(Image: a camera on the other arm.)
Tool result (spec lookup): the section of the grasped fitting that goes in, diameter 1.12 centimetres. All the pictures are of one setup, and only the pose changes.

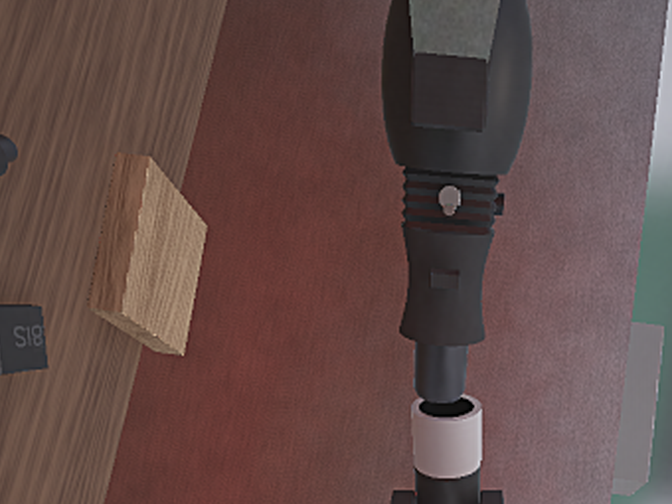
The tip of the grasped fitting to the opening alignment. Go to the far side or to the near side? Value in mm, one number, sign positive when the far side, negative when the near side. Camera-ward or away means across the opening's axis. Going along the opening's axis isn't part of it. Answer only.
5.4
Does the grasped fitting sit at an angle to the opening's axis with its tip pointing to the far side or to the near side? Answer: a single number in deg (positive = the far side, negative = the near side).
-1
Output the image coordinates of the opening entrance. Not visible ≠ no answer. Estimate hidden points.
[446, 406]

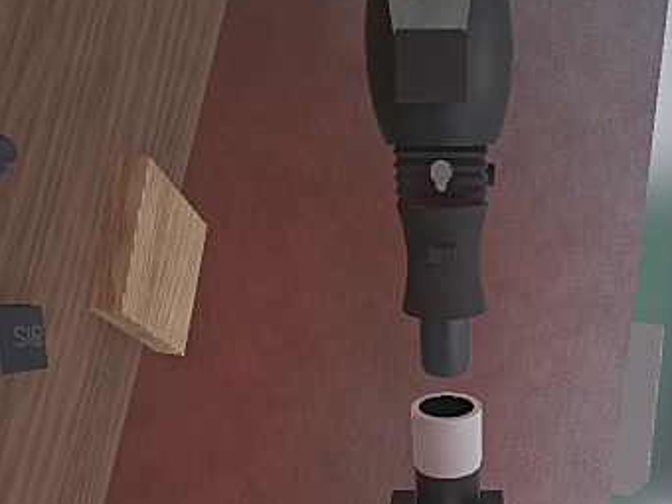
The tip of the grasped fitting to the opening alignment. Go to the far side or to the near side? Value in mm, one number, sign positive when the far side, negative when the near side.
0.0
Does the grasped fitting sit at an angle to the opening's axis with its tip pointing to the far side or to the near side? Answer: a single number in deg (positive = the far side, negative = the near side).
0
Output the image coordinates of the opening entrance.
[446, 406]

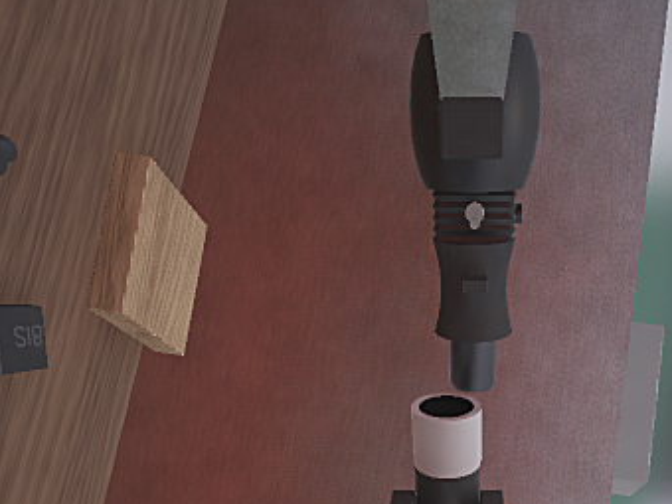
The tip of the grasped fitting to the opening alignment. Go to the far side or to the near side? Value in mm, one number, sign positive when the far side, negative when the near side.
-11.3
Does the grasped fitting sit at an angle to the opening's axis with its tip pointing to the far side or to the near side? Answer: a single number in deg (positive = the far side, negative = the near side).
0
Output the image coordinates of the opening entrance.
[446, 406]

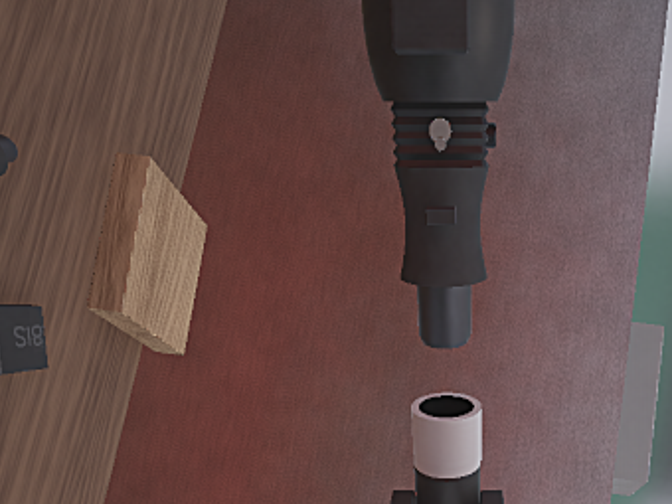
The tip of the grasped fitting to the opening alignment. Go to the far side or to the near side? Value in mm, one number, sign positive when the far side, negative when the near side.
0.0
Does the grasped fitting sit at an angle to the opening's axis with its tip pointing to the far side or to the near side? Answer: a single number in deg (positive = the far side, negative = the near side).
0
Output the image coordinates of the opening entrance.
[446, 406]

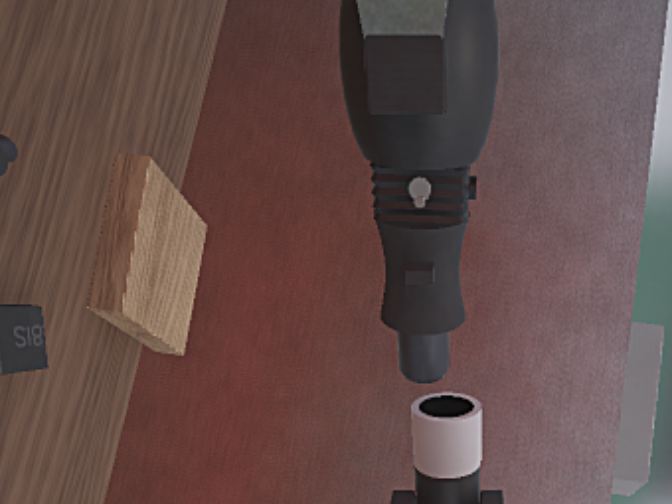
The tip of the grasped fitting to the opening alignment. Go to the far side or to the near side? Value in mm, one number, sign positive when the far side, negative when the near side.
-0.4
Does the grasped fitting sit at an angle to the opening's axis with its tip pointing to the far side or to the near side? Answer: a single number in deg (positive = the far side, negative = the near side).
10
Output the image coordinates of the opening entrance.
[446, 406]
